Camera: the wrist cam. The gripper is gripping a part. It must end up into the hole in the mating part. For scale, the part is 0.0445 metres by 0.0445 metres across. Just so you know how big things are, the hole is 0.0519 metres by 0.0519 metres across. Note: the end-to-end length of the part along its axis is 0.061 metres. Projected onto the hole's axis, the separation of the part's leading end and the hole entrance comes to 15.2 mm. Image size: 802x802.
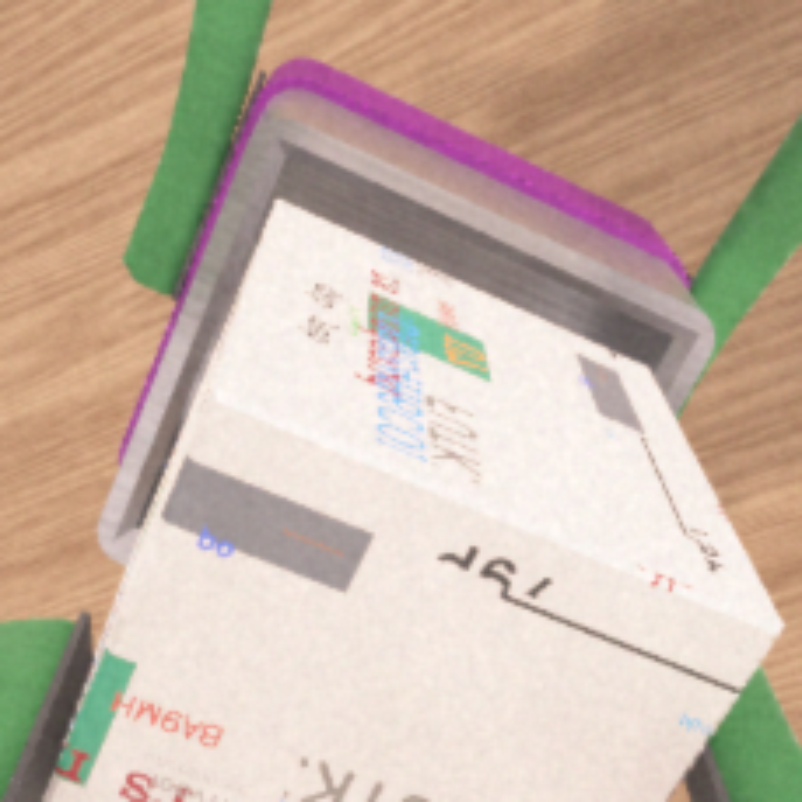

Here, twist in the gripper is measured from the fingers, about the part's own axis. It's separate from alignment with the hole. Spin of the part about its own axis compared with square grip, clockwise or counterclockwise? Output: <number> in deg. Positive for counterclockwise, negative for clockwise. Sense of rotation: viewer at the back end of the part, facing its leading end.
-23
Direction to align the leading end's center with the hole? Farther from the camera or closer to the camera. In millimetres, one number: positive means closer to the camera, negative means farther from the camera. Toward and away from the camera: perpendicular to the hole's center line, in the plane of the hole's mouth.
-3.8
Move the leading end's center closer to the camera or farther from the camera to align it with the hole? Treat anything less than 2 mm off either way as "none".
Farther
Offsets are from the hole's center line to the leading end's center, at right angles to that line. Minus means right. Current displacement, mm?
1.7 mm
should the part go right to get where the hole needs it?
yes
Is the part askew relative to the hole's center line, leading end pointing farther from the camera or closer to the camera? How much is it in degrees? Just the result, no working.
0°
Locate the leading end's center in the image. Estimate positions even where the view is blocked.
[384, 458]
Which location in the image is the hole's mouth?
[398, 440]
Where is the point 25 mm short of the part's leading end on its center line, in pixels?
[384, 553]
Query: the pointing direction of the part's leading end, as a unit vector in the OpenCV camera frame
[-0.03, -0.46, 0.89]
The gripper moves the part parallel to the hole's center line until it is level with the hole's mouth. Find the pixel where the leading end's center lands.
[384, 412]
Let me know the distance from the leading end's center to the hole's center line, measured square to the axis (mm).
4.1
